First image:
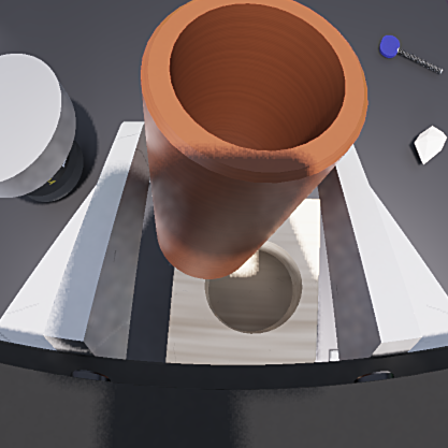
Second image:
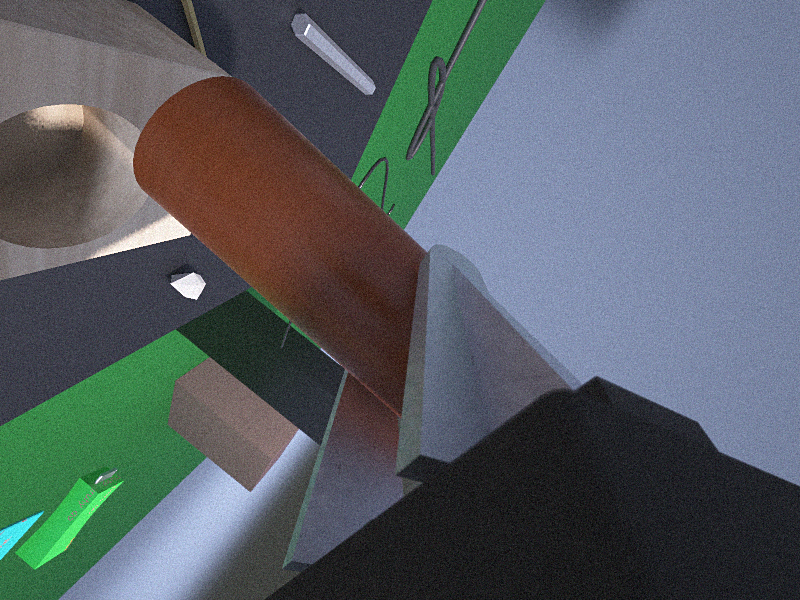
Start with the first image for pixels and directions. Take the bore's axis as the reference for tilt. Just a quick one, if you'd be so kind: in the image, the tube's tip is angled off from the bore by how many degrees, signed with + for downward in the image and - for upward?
+3°
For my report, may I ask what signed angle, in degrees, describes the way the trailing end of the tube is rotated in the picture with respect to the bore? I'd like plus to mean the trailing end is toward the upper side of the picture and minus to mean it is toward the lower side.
+3°
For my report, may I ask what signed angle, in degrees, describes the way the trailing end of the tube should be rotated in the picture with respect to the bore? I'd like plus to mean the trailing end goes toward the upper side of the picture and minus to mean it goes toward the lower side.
-3°
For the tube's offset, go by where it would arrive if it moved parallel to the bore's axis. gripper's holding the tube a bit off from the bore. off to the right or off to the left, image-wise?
to the left
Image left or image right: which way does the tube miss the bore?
Image left
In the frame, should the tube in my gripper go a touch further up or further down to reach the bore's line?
down
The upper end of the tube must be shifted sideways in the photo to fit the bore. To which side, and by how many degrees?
Left, 8°
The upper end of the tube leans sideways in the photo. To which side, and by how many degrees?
Right, 8°
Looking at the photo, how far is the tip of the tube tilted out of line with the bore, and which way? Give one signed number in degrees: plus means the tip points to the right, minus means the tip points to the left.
-8°
